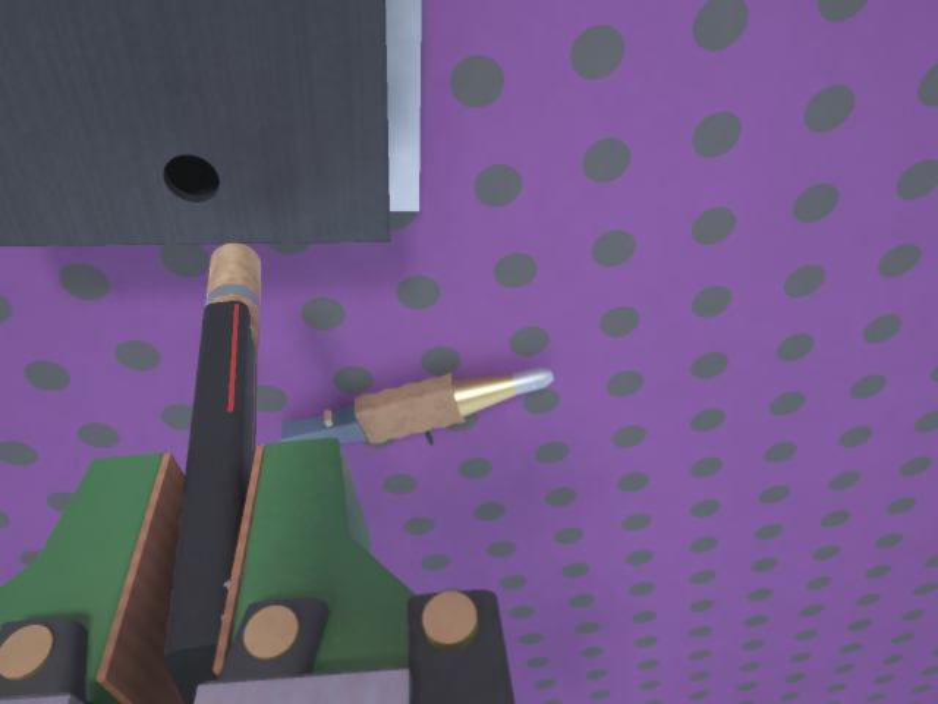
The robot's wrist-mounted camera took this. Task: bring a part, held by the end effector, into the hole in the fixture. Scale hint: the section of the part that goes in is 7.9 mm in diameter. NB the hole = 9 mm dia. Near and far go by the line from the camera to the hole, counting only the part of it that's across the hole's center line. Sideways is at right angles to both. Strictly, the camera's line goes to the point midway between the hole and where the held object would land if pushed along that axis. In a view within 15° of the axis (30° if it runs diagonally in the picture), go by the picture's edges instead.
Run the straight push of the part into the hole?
No. Swing the part's tail end 3.8° left and 5.5° to the far side, pivoting on its tip. Move the part 10.0 mm left and 5.8 mm to the near side. Then guide it straight in.
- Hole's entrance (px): [191, 179]
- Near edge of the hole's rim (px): [196, 156]
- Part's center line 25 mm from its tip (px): [229, 358]
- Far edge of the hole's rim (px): [186, 200]

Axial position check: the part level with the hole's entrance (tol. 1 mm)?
No
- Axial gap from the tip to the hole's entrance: 11.4 mm
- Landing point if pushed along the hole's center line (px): [243, 224]
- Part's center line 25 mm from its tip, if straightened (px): [213, 367]
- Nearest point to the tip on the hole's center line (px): [179, 216]
